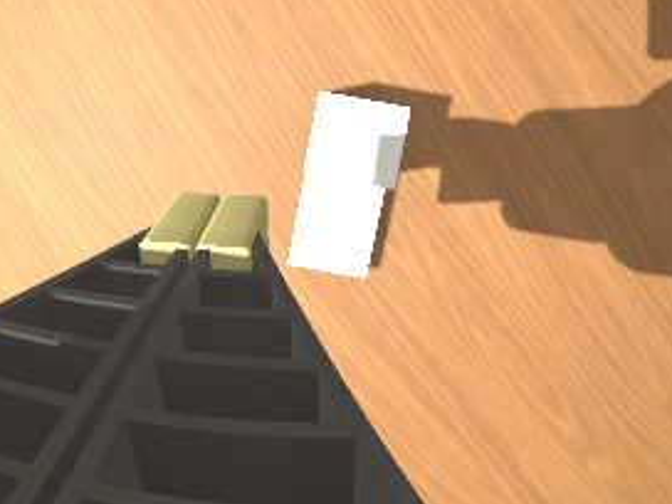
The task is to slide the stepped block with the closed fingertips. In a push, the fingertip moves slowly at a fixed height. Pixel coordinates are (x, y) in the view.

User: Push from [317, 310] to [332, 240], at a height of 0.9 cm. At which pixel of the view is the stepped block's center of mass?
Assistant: [348, 163]

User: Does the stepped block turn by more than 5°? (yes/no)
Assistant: no
